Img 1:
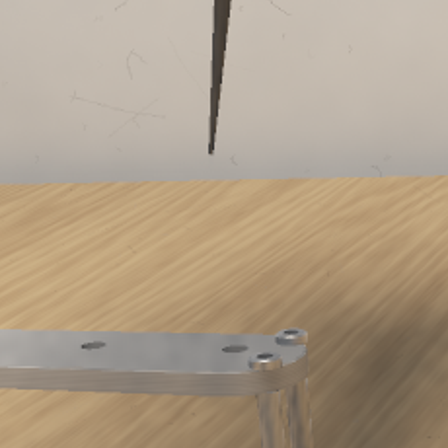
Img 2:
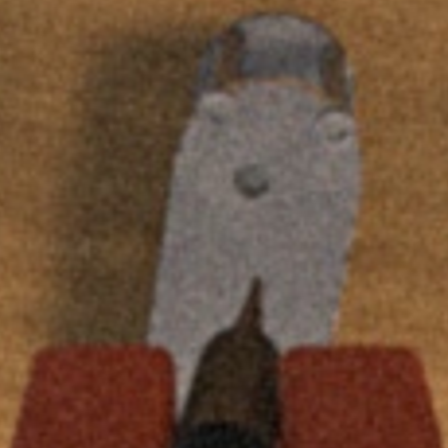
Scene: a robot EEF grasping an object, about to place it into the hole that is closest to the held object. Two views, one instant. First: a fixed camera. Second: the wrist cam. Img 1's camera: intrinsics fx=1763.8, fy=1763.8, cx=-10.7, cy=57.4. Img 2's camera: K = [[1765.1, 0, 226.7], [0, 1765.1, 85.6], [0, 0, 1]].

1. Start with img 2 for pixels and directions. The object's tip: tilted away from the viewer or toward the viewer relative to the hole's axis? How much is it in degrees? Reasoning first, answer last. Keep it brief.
Tip at (258, 280)
50 mm back along its center line: (241, 363)
If it were straight, that would be at (243, 444)
The difference has a component of 77.2 px toward the viewer
At about 8.89 px/mm, that's 77.2 / 8.89 = 8.7 mm
Its back end leans asin(8.7 / 50) = 10° that way, so its tip points away from the viewer
Final answer: away, 10 degrees
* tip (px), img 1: (210, 154)
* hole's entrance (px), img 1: (235, 349)
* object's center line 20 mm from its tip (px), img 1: (217, 61)
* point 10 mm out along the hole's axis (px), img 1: (230, 304)
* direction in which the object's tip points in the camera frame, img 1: [-0.06, 0.99, 0.15]
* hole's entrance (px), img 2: (251, 180)
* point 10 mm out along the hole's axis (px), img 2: (248, 199)
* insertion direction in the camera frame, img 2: [0.05, -0.24, 0.97]
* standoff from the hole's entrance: 43.6 mm
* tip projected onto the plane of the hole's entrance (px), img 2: (266, 184)
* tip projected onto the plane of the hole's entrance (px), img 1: (230, 352)
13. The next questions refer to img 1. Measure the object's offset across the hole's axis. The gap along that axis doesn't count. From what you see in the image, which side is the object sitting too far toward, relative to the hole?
The left
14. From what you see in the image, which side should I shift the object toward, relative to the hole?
The right
